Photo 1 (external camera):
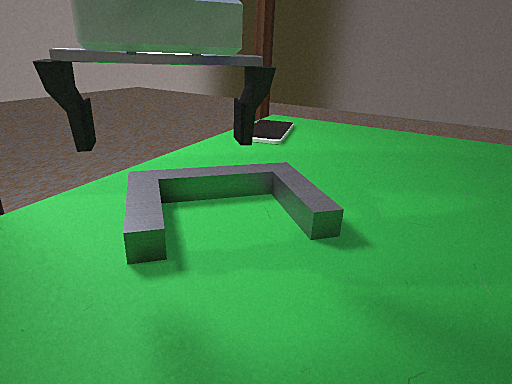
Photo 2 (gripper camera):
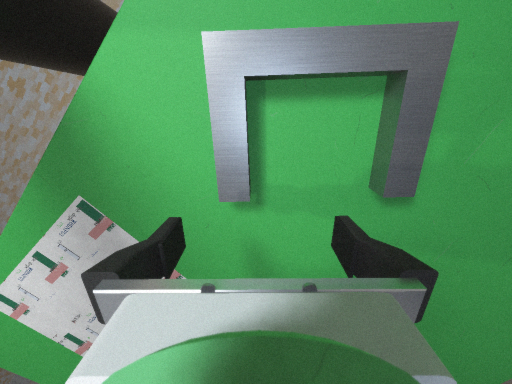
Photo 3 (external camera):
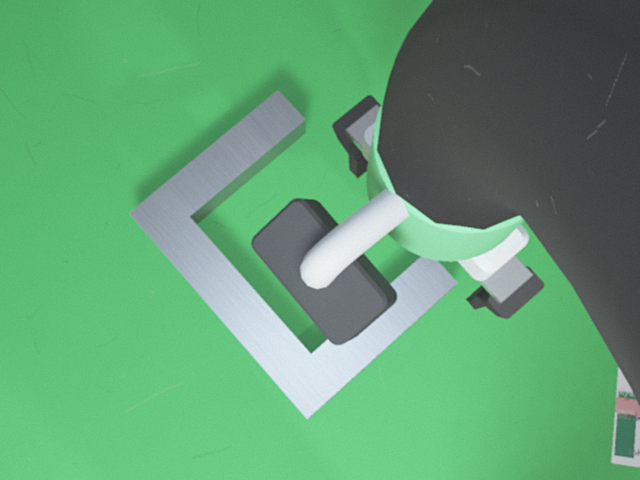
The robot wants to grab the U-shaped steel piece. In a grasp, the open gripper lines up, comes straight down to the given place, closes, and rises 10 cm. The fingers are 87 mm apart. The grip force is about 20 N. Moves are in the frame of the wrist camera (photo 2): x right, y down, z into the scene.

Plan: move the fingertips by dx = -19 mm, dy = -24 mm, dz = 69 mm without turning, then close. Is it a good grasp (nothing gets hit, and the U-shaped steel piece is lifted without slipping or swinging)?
No

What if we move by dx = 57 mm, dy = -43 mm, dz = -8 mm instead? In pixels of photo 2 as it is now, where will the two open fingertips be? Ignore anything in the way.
(283, 156) and (443, 155)

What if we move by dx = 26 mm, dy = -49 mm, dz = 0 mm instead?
(228, 148) and (377, 146)

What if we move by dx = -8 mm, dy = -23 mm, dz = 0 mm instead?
(170, 192) and (318, 191)

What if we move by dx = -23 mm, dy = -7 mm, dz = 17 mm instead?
(158, 216) and (289, 215)

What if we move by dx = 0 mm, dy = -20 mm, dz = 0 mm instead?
(184, 198) and (332, 196)

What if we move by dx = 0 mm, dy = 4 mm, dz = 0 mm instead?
(184, 239) and (332, 238)

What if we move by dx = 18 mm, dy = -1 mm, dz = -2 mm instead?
(214, 231) and (365, 230)

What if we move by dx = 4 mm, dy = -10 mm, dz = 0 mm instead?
(191, 214) and (340, 213)
